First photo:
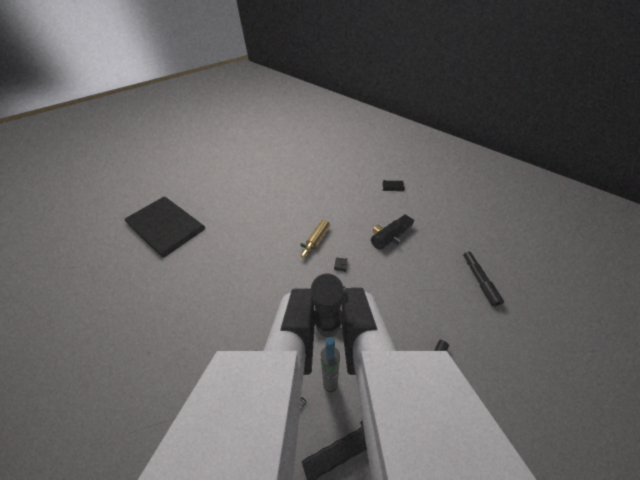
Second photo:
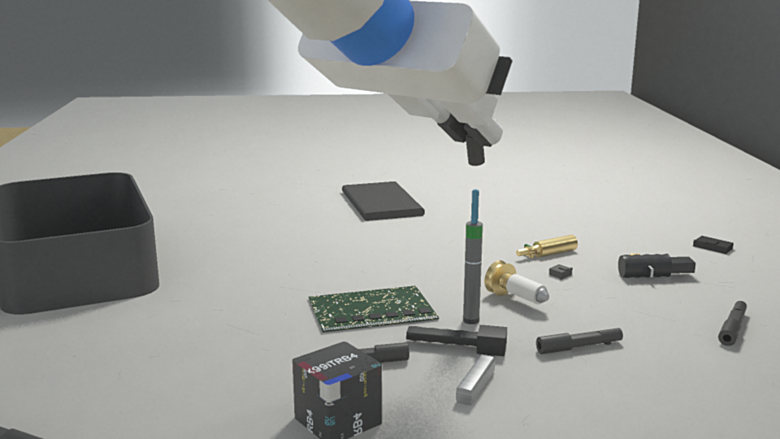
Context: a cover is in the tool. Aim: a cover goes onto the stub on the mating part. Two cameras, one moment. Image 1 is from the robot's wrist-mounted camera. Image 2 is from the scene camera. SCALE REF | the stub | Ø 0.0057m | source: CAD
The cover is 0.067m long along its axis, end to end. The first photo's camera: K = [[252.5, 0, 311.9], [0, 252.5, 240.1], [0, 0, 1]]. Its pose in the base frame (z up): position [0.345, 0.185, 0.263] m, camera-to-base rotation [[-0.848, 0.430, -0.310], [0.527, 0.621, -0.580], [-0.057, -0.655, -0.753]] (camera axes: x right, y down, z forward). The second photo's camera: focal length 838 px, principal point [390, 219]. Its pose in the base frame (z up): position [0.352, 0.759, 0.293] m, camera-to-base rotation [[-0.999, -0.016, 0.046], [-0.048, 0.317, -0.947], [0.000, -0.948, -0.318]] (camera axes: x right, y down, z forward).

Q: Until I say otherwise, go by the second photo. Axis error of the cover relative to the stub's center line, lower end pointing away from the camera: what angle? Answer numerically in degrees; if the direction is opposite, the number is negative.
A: 12

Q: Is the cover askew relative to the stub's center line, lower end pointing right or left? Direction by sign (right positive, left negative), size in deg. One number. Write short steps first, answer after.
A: Lower end at [476, 162]
10 mm back along its center line: [475, 150]
If it were straight, that would be at [477, 149]
The difference has a component of 1.6 px left
At about 1.33 px/mm, that's 1.6 / 1.33 = 1.2 mm
Its rear end leans asin(1.2 / 10) = 7° that way, so its lower end points right
Answer: 7

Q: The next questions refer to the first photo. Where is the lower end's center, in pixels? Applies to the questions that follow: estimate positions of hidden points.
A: [328, 324]

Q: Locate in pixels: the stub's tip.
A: [330, 341]

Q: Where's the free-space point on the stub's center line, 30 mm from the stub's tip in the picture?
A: [329, 320]

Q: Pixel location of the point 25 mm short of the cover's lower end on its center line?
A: [328, 315]

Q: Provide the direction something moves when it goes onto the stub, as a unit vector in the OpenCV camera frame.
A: [0.06, 0.66, 0.75]

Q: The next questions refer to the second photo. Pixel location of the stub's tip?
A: [475, 189]

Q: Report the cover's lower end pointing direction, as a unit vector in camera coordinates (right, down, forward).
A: [0.14, 0.86, 0.49]

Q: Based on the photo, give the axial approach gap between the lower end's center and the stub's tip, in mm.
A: 21.0

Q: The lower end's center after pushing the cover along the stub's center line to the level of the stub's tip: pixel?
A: [475, 189]

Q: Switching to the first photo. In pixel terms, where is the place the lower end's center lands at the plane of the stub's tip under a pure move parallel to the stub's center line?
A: [328, 338]

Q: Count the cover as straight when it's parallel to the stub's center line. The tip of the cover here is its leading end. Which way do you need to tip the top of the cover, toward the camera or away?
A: away

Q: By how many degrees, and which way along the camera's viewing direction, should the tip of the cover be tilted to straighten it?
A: 14° toward the camera
